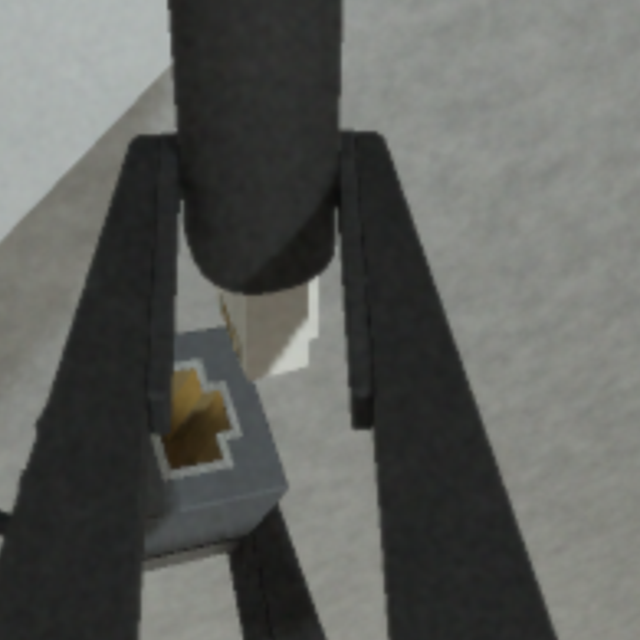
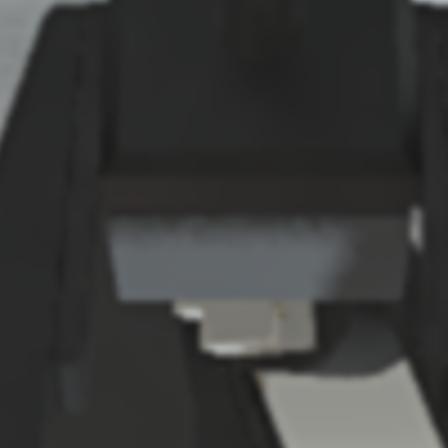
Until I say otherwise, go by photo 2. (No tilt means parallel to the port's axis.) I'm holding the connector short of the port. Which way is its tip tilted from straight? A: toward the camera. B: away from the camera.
A

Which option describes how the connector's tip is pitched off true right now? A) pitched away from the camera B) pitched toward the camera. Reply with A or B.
B

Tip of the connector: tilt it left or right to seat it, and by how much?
Right by 14.5°

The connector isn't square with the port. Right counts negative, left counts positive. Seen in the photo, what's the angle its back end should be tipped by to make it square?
14.5°

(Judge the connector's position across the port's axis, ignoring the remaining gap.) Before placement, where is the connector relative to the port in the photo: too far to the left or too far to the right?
It's too far to the left.

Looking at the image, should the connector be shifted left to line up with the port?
No

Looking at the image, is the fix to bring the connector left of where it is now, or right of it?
The fix is to bring it right.
